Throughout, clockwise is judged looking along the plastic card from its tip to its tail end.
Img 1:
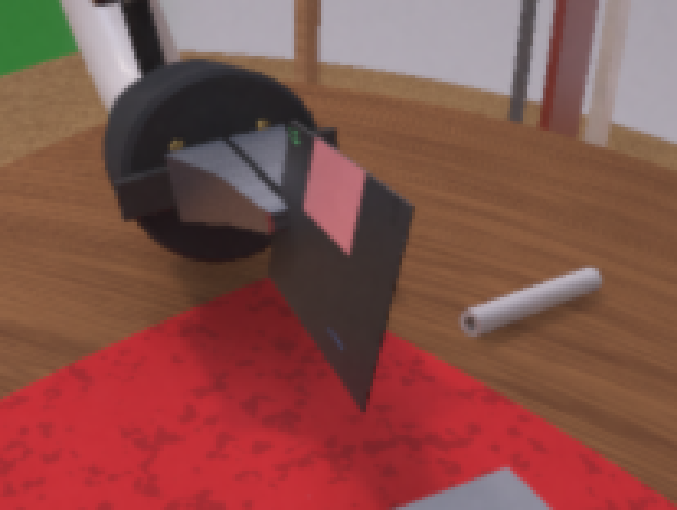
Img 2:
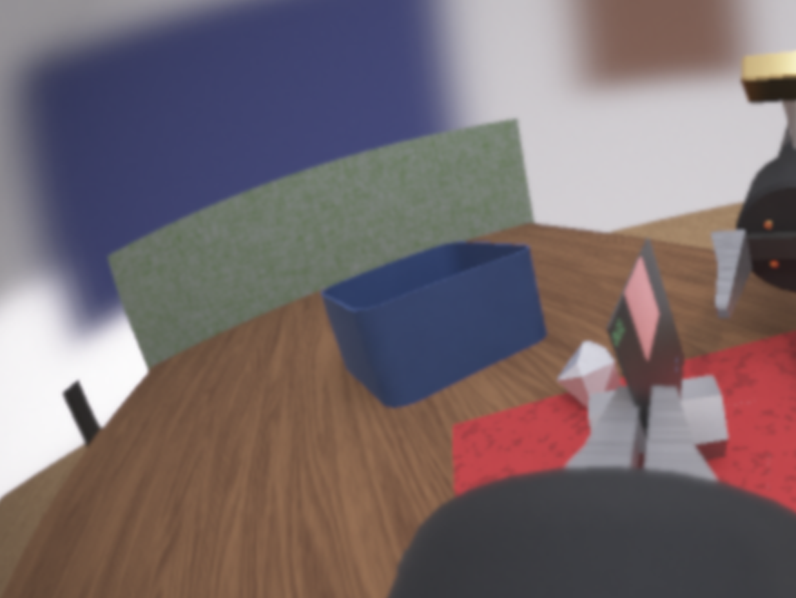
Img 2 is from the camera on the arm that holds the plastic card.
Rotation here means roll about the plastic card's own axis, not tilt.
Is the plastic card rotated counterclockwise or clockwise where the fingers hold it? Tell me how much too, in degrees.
17° clockwise

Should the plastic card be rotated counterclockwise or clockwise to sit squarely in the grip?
counterclockwise
